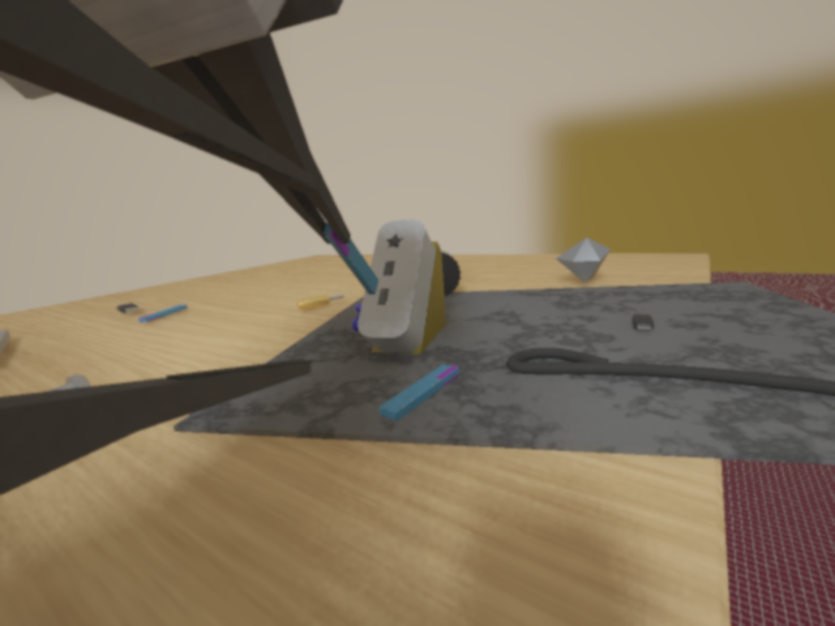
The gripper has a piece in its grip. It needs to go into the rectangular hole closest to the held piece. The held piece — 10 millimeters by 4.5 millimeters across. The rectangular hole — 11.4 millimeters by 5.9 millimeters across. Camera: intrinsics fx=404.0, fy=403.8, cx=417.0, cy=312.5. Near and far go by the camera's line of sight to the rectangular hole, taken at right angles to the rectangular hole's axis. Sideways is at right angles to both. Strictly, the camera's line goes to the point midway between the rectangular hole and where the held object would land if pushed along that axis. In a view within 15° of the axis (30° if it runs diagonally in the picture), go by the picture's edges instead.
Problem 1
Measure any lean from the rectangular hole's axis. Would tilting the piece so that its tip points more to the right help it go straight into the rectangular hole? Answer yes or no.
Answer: yes
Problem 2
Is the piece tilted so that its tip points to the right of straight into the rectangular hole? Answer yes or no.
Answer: no
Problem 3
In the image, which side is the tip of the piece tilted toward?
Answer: Left
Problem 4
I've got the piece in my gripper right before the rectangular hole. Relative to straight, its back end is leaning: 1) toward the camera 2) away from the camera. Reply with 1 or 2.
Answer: 2
